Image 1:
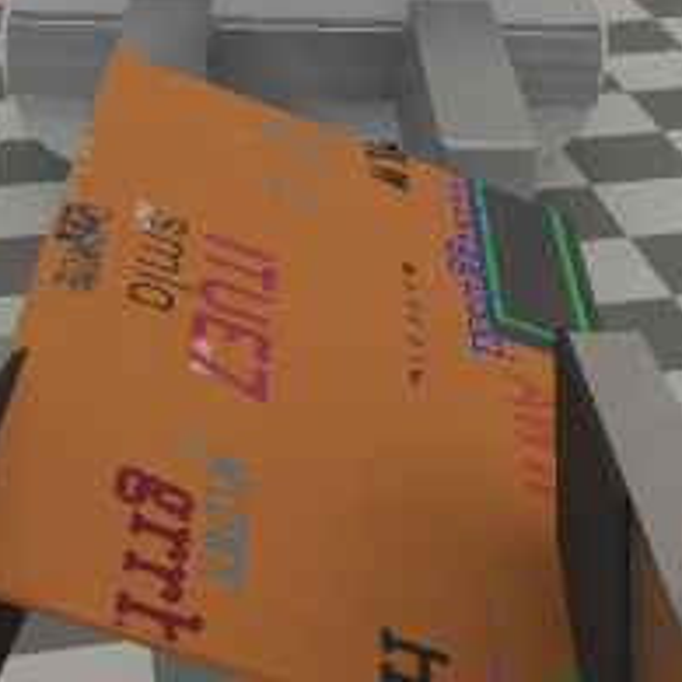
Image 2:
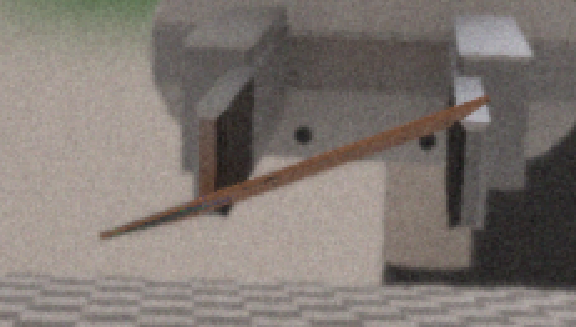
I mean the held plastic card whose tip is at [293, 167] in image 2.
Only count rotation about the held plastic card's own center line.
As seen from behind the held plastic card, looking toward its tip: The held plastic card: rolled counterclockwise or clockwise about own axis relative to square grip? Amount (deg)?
clockwise, 22°
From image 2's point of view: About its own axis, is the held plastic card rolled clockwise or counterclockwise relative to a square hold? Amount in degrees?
counterclockwise, 22°
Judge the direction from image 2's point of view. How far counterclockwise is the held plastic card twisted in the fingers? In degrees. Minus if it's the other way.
22
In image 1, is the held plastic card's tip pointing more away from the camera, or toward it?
away
